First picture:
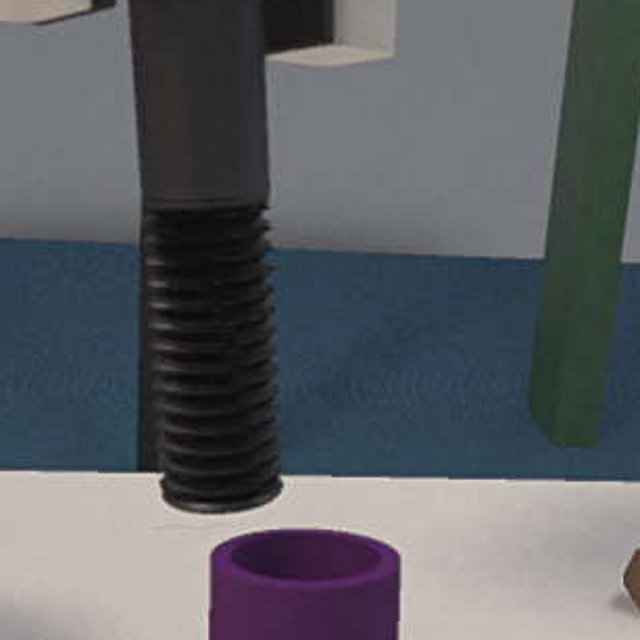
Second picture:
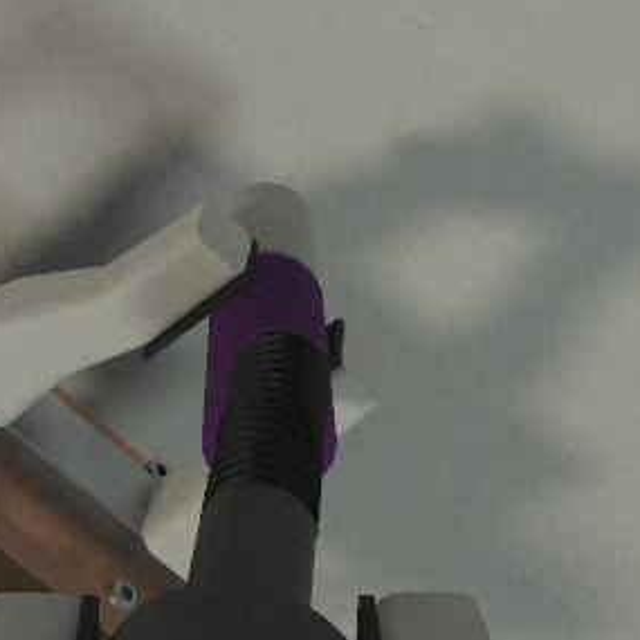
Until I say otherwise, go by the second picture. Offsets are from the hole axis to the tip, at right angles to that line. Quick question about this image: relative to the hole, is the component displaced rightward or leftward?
It's displaced rightward.

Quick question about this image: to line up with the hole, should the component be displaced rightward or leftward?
It should be displaced leftward.

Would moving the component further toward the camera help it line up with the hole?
No

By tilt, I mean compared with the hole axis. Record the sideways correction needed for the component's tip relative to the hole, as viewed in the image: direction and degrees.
Left, 6°
